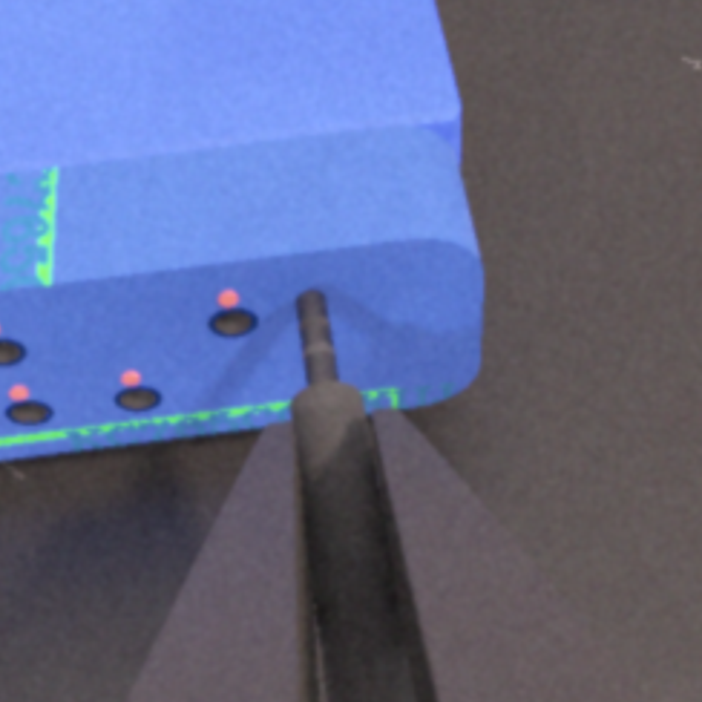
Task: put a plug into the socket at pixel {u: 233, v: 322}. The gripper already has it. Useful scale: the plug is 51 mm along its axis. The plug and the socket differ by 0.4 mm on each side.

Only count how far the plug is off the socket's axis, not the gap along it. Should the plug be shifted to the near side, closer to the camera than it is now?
No
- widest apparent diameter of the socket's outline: 37 px
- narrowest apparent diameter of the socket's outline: 21 px
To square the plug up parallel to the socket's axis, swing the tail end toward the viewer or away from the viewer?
away
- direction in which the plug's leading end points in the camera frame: [-0.12, -0.70, 0.70]
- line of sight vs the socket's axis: 55°
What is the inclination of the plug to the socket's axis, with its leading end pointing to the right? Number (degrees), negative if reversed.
-1
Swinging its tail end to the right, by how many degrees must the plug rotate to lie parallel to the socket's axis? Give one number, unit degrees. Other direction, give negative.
-1
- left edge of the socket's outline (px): [215, 324]
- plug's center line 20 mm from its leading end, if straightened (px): [329, 459]
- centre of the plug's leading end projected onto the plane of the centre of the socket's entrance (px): [308, 283]
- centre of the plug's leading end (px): [309, 296]
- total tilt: 3°
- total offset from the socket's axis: 11 mm
